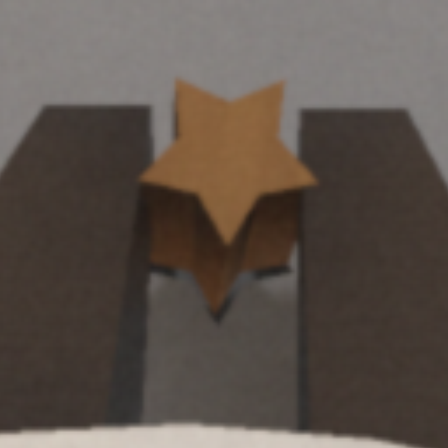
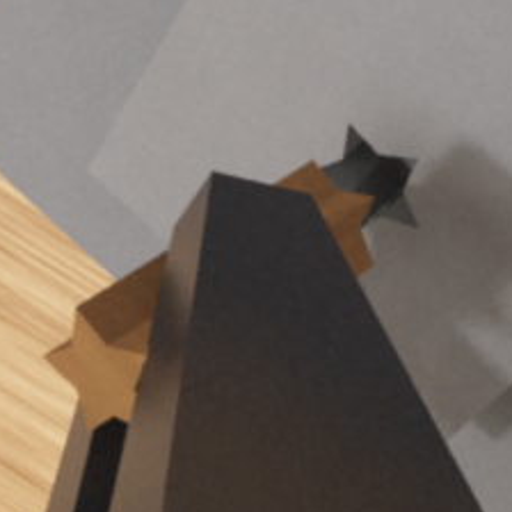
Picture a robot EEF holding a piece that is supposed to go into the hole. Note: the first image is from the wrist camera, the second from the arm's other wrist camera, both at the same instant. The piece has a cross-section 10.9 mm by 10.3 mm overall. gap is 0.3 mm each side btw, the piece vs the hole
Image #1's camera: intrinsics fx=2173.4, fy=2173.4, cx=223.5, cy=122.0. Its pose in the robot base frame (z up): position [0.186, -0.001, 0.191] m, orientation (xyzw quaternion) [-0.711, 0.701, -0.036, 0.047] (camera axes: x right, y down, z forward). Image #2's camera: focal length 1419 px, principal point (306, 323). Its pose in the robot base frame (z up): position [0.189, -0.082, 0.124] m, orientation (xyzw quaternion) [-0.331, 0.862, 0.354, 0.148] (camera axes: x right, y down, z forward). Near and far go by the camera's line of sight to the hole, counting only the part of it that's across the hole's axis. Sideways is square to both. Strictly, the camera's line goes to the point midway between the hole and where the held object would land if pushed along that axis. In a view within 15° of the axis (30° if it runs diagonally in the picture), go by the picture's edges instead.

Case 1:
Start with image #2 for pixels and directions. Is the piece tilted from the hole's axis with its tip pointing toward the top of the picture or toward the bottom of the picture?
Down

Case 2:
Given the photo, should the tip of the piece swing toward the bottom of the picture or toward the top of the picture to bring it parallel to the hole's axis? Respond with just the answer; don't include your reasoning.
Up
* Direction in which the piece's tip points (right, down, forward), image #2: [0.54, -0.42, 0.73]
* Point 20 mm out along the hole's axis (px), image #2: (259, 290)
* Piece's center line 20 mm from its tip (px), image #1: (223, 188)

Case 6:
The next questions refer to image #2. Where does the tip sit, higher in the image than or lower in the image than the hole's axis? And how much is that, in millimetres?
0 mm
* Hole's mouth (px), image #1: (218, 246)

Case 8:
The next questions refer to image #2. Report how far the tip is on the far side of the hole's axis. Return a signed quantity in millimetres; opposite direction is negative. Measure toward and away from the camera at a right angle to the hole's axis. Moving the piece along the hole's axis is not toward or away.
0
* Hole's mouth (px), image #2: (369, 183)
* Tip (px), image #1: (216, 238)
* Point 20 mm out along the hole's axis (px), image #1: (213, 229)
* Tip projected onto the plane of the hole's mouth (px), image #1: (217, 244)
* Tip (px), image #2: (330, 219)
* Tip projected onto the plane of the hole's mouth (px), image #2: (367, 183)
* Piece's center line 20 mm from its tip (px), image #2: (196, 311)
